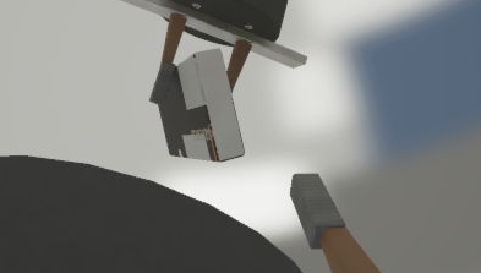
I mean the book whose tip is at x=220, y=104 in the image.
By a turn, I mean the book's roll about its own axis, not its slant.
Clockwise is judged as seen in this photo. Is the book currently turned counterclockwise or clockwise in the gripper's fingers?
counterclockwise
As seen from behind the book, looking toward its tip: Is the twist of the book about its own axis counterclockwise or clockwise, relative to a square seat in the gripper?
clockwise
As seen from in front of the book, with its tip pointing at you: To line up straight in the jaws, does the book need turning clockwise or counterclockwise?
clockwise
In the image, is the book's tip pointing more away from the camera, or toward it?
toward
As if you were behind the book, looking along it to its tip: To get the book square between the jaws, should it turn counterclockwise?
yes
